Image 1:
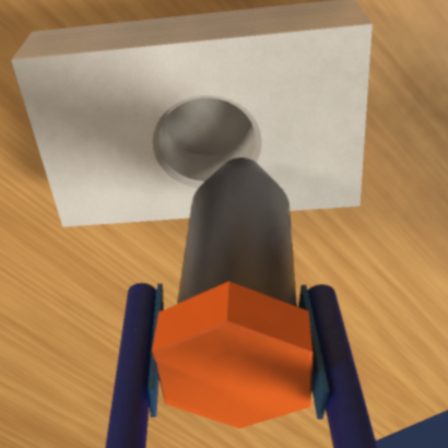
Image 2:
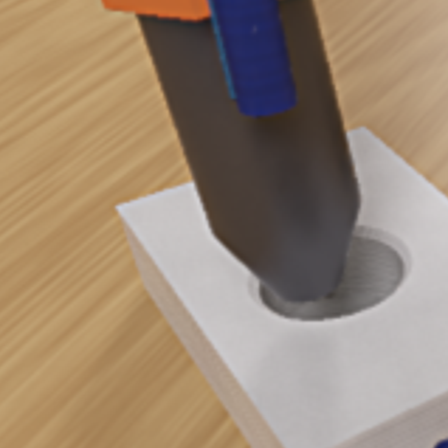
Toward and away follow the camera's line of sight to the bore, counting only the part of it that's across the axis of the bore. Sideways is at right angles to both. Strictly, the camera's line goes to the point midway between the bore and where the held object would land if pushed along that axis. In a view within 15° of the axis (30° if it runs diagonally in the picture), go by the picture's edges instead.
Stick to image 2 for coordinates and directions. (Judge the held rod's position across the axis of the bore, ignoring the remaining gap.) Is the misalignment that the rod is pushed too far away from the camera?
No
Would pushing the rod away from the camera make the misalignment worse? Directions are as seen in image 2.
No
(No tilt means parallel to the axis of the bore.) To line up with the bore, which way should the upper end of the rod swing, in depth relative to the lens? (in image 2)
Toward the lens
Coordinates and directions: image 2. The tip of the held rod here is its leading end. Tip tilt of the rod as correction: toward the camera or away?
As correction, the tip should be tilted 3° away from the camera.
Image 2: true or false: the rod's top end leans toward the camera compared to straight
false
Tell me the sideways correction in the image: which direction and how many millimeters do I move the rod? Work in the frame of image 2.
Right, 5.3 mm
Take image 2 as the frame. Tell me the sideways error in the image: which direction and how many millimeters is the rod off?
Left, 5.3 mm
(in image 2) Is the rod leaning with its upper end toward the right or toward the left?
Its upper end is leaning toward the left.
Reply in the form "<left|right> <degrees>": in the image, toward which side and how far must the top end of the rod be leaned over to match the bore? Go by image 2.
right 2
